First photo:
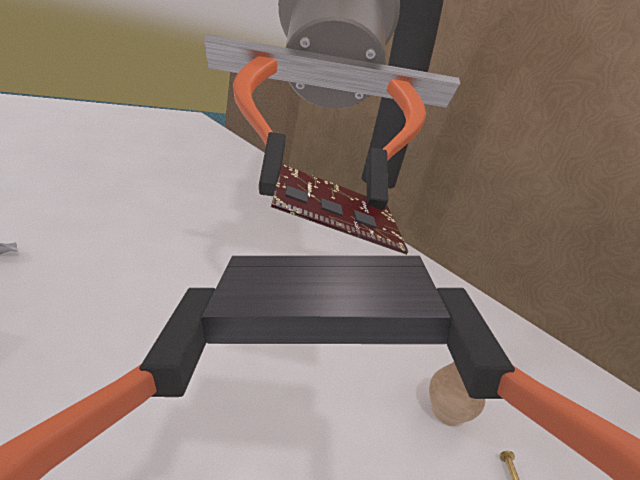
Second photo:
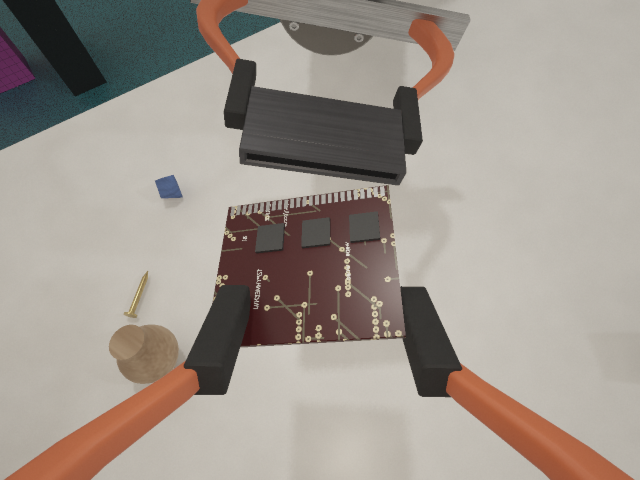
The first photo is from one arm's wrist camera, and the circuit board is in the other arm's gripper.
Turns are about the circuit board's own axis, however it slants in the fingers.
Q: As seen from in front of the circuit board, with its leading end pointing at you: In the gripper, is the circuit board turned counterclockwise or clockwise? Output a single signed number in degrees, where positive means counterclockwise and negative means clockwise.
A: -13
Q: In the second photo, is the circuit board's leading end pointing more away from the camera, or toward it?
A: away
